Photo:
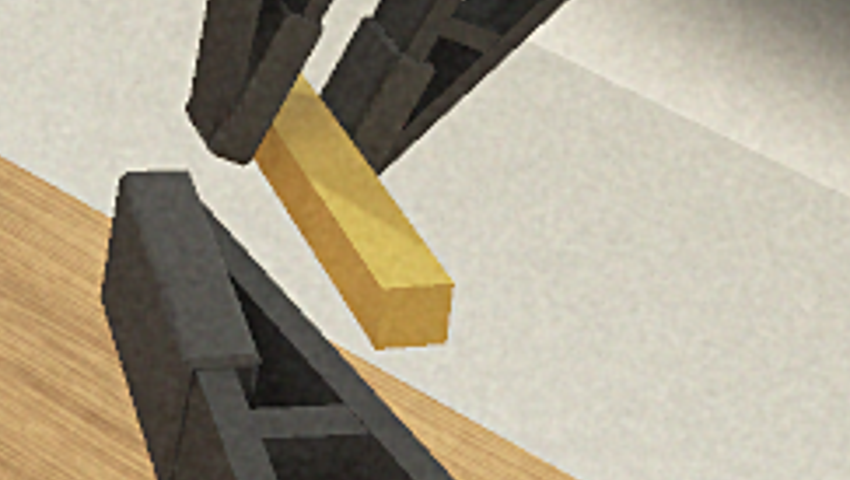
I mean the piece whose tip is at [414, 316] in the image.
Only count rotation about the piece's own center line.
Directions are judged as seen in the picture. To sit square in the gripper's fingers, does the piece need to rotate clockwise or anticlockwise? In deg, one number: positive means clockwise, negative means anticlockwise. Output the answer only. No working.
24.8
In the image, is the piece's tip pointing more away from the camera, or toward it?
Toward
